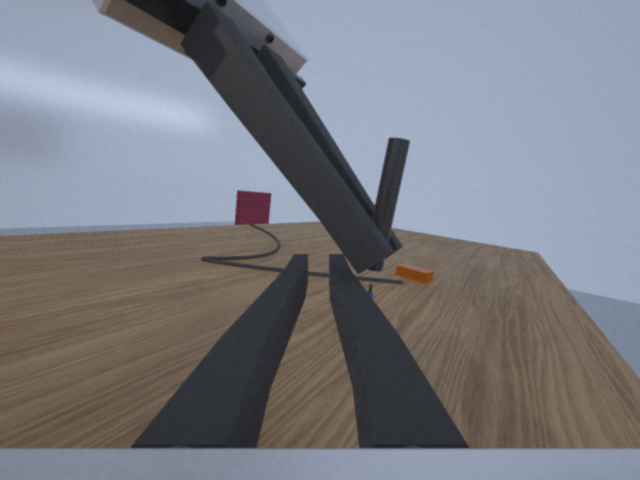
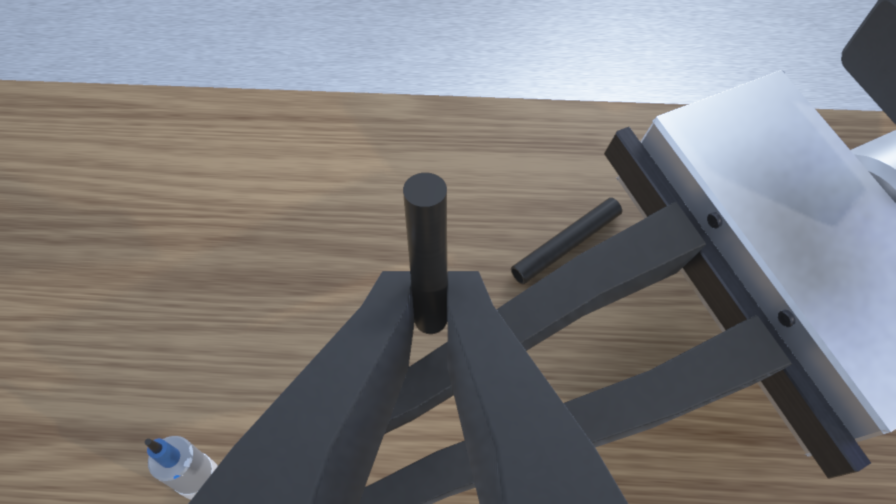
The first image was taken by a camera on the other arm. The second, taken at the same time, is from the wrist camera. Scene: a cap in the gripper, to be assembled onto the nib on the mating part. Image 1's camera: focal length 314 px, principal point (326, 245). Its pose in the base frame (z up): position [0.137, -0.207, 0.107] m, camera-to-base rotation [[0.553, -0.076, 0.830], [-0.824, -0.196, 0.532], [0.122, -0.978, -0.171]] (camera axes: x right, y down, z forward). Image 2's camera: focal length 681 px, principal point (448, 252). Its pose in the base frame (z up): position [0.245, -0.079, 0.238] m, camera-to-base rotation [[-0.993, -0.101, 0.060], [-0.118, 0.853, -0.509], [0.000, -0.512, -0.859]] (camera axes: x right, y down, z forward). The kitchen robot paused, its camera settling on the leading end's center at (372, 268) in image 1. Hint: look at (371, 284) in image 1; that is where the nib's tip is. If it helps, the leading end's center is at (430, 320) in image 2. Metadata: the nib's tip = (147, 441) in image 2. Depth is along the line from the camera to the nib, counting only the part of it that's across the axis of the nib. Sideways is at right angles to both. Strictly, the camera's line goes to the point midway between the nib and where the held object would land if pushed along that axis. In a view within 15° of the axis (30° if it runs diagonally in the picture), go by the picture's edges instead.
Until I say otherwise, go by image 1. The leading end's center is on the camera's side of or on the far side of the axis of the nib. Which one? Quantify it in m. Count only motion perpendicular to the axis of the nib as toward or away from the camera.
0.083 m to the camera's side
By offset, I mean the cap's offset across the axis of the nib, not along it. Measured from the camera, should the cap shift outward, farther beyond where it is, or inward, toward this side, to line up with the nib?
Outward
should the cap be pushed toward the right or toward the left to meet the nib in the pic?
toward the right
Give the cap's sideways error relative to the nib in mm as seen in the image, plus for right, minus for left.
-1 mm
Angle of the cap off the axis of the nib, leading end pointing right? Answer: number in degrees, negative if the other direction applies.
-3.1
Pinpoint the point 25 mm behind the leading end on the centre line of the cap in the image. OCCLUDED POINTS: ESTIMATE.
(384, 211)
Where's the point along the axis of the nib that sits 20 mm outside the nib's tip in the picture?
(375, 256)
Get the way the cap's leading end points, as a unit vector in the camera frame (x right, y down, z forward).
[-0.17, 0.97, 0.19]
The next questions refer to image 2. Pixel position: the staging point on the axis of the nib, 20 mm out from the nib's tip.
(118, 420)
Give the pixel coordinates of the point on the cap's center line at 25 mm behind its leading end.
(428, 268)
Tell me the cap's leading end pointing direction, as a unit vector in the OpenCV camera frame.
[0.00, 0.56, 0.83]
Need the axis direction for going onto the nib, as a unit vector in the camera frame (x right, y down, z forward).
[0.00, 0.51, 0.86]
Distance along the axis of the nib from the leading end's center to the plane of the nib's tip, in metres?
0.030 m
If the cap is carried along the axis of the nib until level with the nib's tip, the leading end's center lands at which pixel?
(433, 362)
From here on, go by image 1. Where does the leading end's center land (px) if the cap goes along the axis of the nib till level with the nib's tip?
(362, 333)
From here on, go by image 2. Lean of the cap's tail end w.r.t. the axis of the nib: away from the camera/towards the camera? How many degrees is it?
2.7° away
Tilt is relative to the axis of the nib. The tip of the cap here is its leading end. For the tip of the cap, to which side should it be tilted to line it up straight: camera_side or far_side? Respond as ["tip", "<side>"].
["tip", "far_side"]
